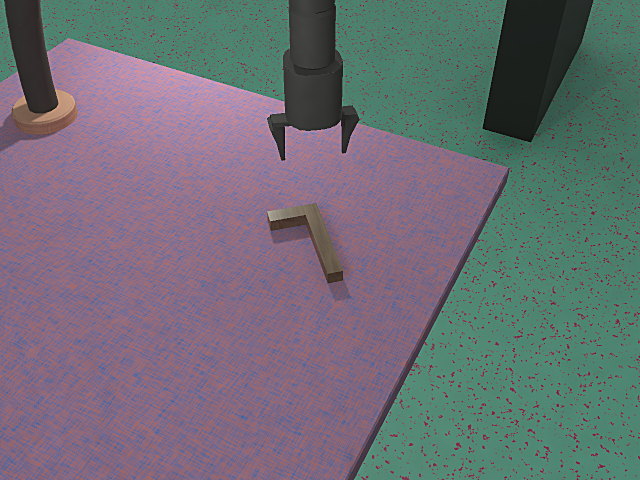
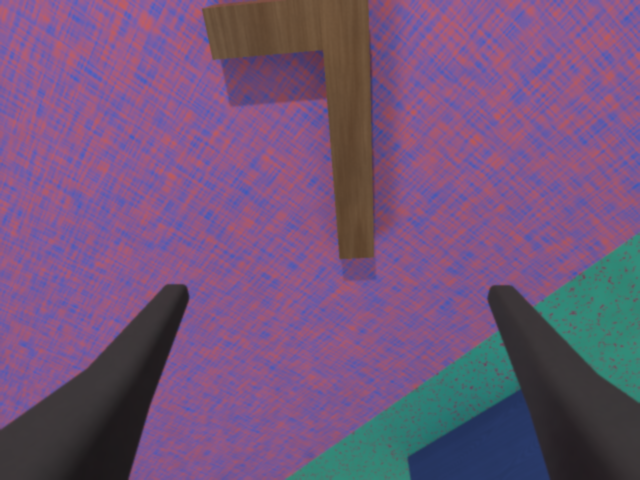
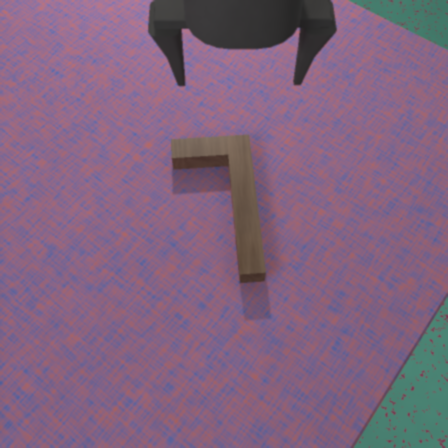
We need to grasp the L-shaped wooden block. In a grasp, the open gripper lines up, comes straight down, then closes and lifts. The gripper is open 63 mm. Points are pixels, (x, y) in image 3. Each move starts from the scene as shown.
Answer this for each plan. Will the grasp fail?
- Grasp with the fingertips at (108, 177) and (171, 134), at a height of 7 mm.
Yes
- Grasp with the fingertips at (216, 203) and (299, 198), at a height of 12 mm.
No
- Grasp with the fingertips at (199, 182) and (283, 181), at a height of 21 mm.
Yes
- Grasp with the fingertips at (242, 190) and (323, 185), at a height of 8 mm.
Yes
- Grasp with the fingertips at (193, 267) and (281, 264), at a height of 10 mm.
No
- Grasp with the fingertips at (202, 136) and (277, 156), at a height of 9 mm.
Yes
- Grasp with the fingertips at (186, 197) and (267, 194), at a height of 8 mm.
No
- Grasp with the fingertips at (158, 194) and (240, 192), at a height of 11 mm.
Yes
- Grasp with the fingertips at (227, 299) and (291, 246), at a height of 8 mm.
Yes
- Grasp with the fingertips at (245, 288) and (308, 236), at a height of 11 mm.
Yes
